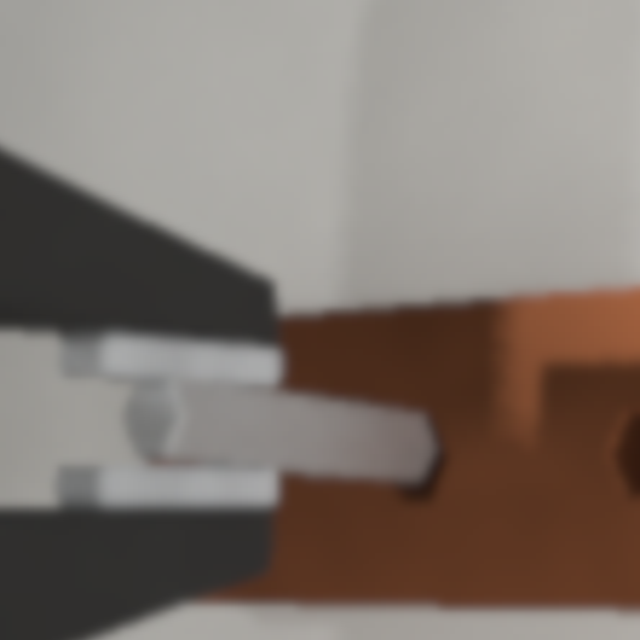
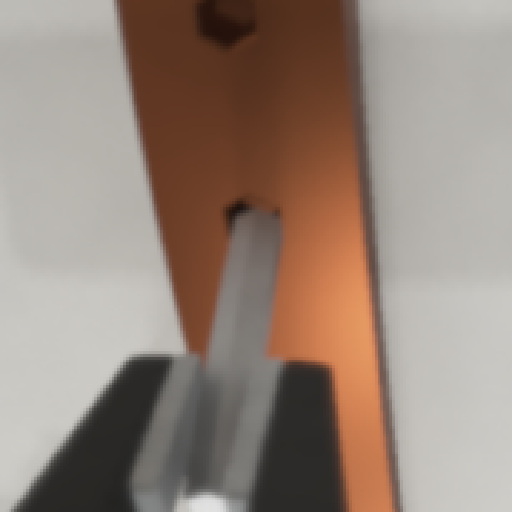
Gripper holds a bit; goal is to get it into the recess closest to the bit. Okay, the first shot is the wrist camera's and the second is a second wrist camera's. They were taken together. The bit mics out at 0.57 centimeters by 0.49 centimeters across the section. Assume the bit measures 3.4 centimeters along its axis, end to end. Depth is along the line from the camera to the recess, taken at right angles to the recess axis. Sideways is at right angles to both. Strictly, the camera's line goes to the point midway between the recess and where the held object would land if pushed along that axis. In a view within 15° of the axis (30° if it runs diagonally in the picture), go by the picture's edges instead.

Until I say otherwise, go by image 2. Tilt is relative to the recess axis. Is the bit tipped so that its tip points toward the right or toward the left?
Its tip points toward the left.
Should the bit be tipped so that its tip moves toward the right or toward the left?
Its tip should move toward the right.
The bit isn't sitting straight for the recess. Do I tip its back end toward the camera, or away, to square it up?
Toward
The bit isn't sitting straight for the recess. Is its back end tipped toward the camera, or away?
Away
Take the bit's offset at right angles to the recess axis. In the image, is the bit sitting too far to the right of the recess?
Yes
